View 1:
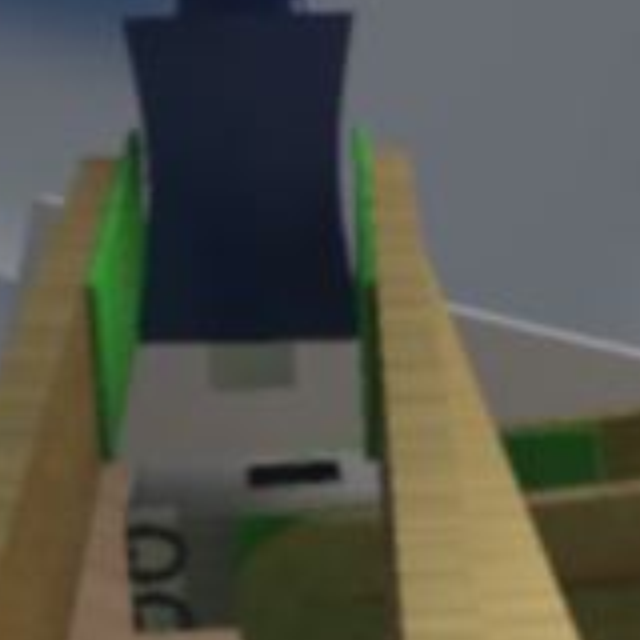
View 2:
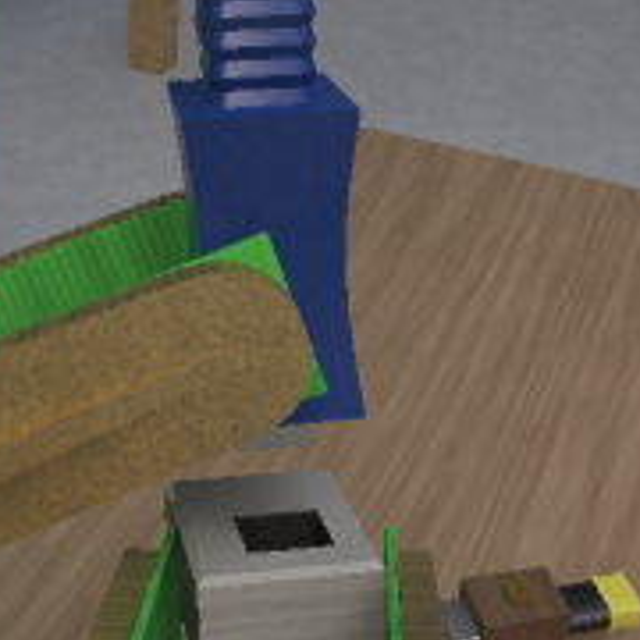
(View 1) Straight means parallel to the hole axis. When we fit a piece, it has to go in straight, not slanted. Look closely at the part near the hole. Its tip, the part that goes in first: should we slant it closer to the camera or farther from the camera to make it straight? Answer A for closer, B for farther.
A
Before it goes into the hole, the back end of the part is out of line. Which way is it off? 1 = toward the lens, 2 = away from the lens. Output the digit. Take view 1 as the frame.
1
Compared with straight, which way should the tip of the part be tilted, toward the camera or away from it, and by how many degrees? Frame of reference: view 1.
Toward the camera, 2°
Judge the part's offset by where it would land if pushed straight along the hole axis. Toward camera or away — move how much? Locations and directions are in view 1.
0.8 mm away from the camera.
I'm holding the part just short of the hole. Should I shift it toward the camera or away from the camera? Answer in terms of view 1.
I should shift it away from the camera.
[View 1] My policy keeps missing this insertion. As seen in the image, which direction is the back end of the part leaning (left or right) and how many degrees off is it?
Right, 2 degrees
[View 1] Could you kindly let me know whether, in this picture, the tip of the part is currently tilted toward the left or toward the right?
The tip is tilted toward the left.
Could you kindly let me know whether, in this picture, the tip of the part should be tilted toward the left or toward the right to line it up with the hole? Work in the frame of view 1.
The tip should be tilted toward the right.
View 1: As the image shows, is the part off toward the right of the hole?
No
